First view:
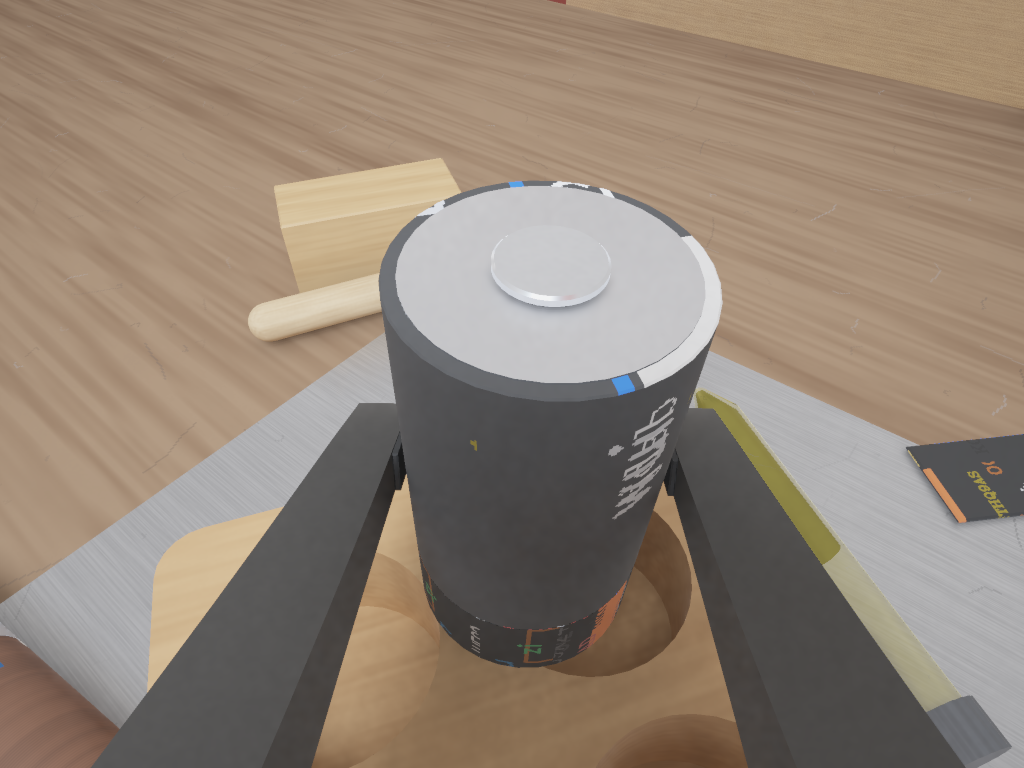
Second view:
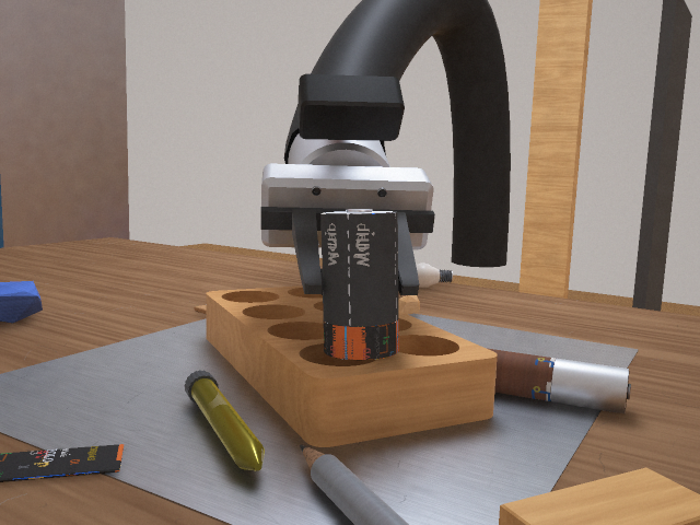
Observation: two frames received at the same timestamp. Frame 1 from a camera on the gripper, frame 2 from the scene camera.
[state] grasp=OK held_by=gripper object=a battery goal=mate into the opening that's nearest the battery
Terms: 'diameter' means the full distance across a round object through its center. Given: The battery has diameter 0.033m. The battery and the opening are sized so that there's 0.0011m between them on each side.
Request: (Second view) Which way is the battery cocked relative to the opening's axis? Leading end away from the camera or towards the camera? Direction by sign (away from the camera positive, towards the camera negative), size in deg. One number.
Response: -2.6
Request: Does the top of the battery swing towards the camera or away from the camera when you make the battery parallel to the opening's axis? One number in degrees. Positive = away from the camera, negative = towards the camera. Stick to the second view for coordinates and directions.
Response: -2.6
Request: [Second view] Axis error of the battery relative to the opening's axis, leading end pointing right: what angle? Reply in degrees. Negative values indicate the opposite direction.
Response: 2.9
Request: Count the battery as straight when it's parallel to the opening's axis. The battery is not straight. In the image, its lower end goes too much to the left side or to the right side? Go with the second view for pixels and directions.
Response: right
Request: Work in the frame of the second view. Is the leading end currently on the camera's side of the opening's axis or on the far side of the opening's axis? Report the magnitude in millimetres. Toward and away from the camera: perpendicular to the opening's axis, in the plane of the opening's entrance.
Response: 1.4 mm to the far side
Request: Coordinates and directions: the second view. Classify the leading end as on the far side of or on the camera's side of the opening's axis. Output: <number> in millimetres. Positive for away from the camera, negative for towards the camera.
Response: 1.4
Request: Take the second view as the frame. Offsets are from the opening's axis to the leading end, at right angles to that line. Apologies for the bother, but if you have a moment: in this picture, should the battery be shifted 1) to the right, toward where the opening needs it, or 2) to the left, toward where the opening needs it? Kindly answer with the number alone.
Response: 2
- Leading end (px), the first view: (523, 565)
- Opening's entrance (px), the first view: (583, 569)
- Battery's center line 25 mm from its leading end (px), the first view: (531, 479)
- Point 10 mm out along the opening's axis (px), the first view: (587, 535)
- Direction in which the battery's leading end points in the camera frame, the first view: [-0.03, 0.67, 0.74]
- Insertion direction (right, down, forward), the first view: [0.02, 0.71, 0.71]
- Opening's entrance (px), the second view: (339, 353)
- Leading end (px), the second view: (361, 351)
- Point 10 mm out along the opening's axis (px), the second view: (339, 331)
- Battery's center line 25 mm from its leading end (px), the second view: (360, 294)
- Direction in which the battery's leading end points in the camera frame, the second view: [0.02, 0.99, 0.11]
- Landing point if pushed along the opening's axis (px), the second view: (361, 353)
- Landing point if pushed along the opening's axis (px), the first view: (523, 569)
